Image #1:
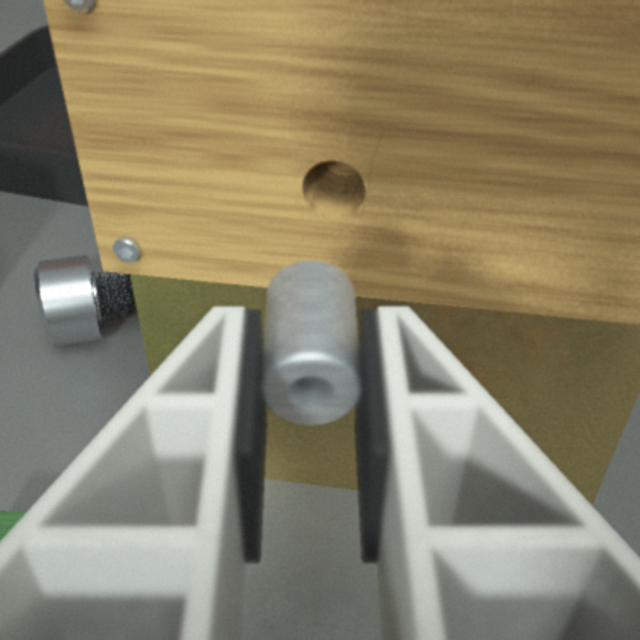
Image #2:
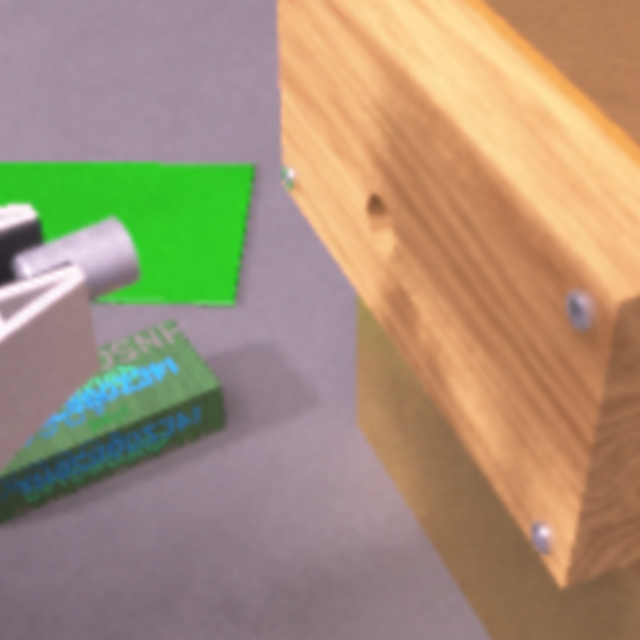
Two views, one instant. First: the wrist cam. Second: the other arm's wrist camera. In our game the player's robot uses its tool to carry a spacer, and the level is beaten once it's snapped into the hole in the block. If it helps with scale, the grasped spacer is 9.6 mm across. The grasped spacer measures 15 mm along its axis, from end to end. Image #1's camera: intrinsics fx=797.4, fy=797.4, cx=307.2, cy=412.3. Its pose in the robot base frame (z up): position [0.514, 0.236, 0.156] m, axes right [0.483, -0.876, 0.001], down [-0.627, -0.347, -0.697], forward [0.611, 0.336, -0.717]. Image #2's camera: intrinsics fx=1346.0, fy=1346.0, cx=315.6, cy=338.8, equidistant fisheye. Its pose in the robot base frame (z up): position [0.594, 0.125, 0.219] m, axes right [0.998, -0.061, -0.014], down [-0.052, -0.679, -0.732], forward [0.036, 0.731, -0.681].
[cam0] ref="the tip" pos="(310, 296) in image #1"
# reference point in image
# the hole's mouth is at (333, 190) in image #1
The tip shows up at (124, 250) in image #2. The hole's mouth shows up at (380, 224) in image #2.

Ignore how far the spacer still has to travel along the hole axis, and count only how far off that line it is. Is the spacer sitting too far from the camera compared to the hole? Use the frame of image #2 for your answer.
No
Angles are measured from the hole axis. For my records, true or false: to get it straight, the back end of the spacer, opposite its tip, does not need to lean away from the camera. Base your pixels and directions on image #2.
False
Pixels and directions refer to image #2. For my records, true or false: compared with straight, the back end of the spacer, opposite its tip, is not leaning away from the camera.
True
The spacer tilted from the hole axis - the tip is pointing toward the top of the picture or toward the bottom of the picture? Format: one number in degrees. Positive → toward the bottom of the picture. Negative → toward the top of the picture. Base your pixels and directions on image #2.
-6
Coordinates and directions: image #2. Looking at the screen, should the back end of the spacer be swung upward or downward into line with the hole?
upward
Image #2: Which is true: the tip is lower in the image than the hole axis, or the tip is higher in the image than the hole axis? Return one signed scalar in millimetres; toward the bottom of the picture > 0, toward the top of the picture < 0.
-6
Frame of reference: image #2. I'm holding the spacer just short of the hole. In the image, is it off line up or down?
up
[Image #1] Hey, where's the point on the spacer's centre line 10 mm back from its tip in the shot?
(311, 359)
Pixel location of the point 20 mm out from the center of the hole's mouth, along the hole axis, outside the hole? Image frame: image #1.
(313, 265)
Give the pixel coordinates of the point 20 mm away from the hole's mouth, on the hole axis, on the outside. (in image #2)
(258, 258)
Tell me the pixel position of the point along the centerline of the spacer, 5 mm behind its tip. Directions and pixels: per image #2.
(92, 263)
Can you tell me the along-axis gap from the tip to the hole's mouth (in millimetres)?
41
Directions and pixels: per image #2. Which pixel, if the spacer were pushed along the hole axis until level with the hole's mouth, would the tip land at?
(389, 178)
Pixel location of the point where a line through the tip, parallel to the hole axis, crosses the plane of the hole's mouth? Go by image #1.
(355, 125)
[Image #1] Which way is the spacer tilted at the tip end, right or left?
Left
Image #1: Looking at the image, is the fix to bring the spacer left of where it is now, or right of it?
The fix is to bring it left.
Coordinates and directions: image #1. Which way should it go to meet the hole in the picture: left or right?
Left
